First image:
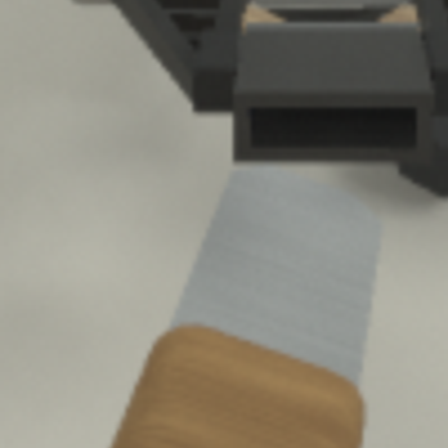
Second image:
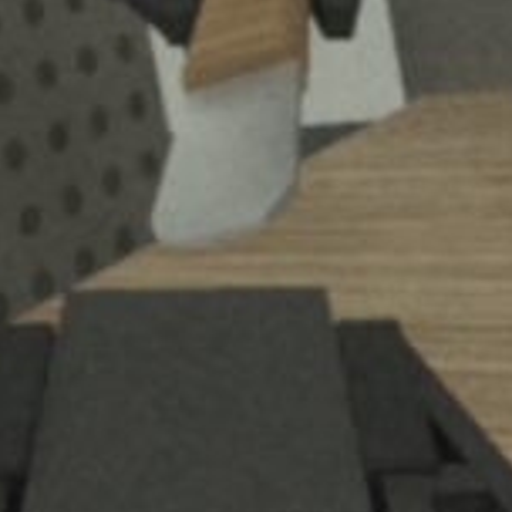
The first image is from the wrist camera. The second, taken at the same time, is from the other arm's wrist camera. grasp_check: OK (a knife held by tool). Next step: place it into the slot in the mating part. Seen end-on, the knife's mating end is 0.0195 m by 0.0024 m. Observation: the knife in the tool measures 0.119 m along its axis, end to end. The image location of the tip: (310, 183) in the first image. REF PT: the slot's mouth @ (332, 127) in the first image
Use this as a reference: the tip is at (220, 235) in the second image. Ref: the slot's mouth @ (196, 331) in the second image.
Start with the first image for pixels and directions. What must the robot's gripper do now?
Swing the knife's rear end 5° to the right, pivoting on its tip. Roll it 18° anticlockwise, as seen from its rear end. Move the knife 3.0 mm to the right. Then guide it straight in.
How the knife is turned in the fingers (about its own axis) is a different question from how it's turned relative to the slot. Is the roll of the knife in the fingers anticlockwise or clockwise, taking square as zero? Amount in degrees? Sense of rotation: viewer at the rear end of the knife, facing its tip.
18° clockwise
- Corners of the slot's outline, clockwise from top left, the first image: (249, 106), (417, 107), (416, 149), (249, 147)
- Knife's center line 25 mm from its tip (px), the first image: (290, 258)
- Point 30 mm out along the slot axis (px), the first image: (334, 198)
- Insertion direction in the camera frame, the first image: [0.05, -0.31, 0.95]
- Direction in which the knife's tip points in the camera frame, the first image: [0.14, -0.33, 0.93]
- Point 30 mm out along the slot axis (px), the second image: (196, 209)
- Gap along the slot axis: 23.3 mm
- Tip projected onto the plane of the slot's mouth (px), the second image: (224, 334)
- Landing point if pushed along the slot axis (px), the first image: (311, 130)
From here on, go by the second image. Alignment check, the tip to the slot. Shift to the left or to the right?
Left
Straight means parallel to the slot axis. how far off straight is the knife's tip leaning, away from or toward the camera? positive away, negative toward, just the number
-2°
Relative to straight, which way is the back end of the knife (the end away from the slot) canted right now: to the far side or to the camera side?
Far side
